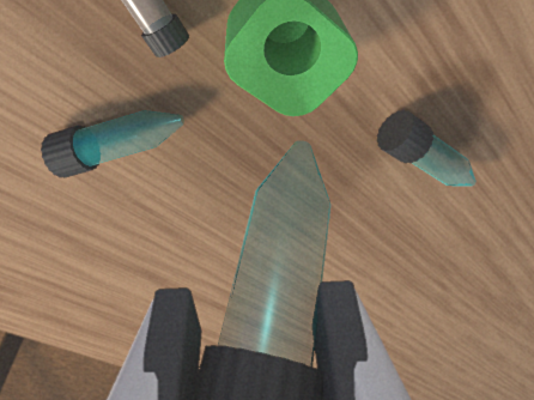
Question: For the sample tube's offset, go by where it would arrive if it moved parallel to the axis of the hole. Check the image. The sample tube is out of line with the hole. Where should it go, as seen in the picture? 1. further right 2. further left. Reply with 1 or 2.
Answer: 1
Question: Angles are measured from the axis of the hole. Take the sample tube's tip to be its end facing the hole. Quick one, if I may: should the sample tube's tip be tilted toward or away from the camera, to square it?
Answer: Away
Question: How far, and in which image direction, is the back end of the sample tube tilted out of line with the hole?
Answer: 18° to the left
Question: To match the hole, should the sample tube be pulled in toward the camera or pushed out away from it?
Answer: Pulled in
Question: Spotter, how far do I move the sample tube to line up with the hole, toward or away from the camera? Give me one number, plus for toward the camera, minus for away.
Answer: +5.2 mm
